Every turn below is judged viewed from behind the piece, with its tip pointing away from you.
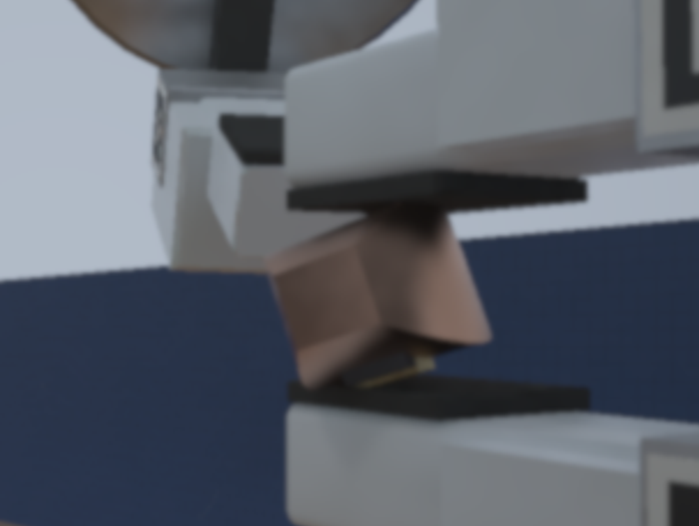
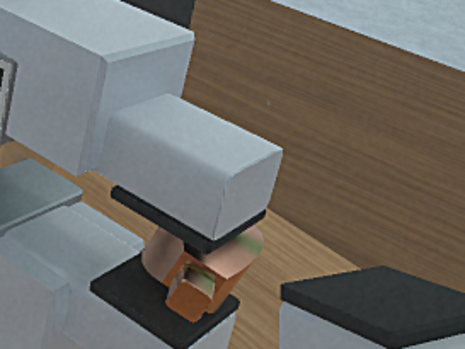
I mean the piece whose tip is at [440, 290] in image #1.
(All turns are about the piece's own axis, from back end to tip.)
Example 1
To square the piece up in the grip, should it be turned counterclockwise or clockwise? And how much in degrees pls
18 degrees clockwise

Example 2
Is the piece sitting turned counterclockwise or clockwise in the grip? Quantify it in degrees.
18 degrees counterclockwise
